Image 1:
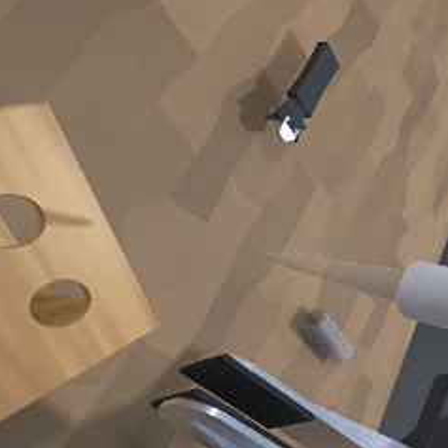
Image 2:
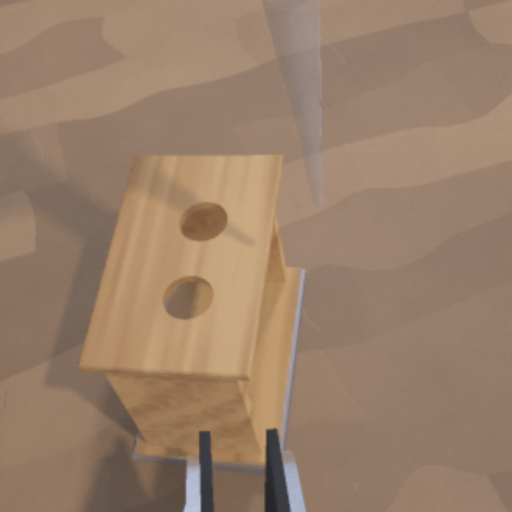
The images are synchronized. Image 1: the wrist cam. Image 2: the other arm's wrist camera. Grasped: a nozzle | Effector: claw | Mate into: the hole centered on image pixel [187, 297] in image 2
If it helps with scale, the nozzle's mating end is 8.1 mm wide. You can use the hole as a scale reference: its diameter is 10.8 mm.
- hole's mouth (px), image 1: (61, 303)
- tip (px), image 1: (258, 253)
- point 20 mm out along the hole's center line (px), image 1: (129, 325)
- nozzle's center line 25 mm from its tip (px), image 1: (341, 272)
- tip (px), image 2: (317, 203)
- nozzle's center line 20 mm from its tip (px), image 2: (306, 115)
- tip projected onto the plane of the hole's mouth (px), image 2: (327, 287)
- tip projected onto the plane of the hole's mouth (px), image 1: (178, 232)

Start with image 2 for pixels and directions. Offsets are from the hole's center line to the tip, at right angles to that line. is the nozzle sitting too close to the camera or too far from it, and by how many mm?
too close to the camera, 5.9 mm

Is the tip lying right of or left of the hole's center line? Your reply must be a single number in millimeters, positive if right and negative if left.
28.1

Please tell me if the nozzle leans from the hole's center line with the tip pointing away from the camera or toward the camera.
toward

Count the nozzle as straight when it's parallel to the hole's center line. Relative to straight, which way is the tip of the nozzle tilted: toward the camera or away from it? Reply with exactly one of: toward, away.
toward
